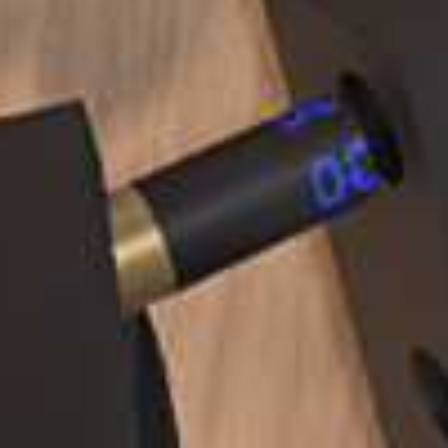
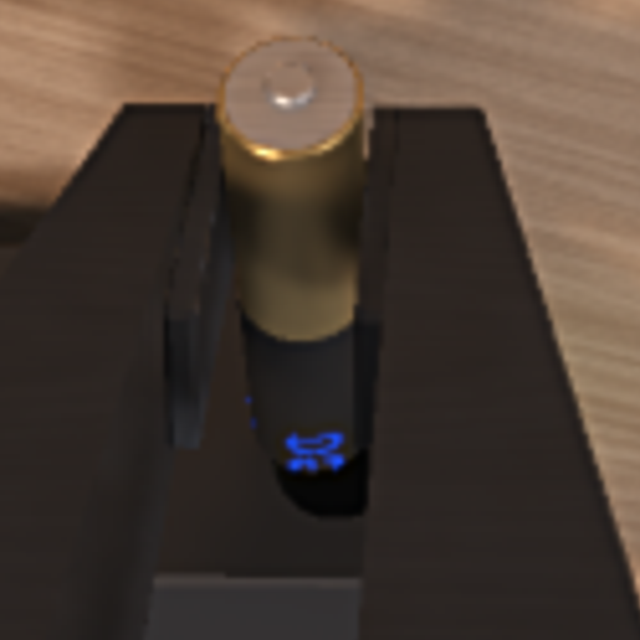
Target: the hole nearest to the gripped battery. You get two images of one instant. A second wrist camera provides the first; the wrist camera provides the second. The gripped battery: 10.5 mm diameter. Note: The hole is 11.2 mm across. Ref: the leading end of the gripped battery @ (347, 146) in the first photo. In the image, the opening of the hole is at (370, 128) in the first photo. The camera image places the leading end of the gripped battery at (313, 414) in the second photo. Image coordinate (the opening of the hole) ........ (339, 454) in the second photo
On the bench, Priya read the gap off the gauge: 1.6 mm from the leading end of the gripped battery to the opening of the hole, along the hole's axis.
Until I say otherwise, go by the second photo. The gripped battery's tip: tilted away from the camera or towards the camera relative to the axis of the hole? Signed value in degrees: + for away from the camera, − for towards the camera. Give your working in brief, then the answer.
If it were straight, the gripped battery would be seen about 29° from end-on
It's seen about 29° from end-on
Its rear end leans 29 - 29 = 0°
So: 0

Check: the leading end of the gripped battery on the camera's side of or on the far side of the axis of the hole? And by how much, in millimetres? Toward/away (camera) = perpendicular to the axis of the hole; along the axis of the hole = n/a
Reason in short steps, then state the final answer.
The second photo: tip at (313, 414), hole at (339, 454)
The first photo: tip at (347, 146), hole at (370, 128)
Let g be the gap along the axis, d the offset away from the second photo's camera, and s the offset to the right in the second photo
s ≈ -1.9 mm
In the second photo it looks 3.3 mm out along the axis: 0.47 g + 0.88 d + 0.01 s = 3.3
In the first photo it looks 2.6 mm out along the axis: 0.95 g + 0.3 d - 0.13 s = 2.6
Solving: g = 1.5 mm, d = 2.9 mm
So: 2.9 mm to the far side
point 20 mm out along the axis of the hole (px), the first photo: (172, 220)
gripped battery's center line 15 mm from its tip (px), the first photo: (202, 214)
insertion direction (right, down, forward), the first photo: [0.89, -0.34, 0.31]
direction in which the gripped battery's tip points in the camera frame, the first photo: [0.89, -0.34, 0.31]
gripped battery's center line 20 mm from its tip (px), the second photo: (304, 281)
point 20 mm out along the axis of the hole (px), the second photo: (331, 324)
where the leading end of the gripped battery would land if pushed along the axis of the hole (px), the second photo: (314, 424)
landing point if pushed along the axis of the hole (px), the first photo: (362, 139)
